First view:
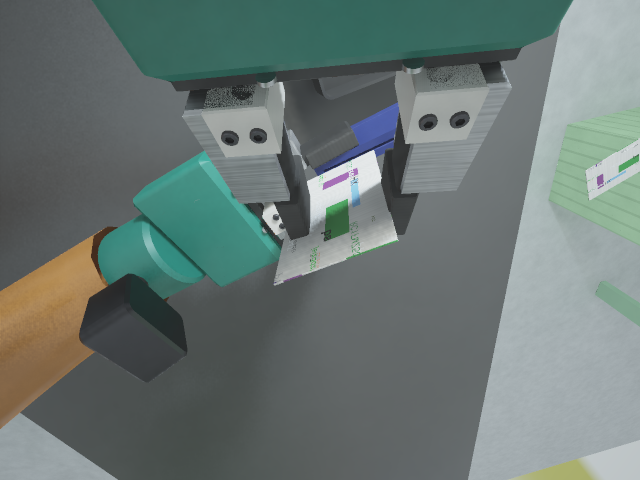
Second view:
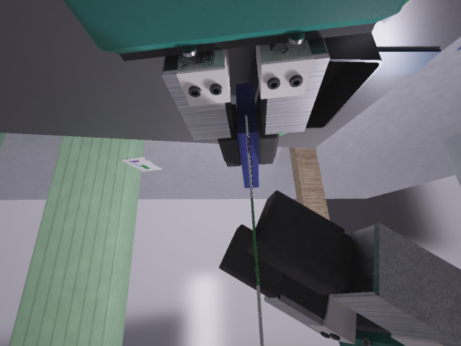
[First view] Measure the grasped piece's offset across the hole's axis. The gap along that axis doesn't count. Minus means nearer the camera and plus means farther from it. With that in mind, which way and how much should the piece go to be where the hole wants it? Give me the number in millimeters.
-7 mm
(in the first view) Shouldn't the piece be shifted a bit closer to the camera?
Yes
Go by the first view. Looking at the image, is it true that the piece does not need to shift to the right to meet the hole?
No
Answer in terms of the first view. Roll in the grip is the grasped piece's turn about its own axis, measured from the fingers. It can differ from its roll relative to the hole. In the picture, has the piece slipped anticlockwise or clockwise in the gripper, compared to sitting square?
anticlockwise
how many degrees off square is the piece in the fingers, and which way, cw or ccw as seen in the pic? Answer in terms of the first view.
23° ccw
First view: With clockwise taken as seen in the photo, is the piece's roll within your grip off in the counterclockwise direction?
Yes
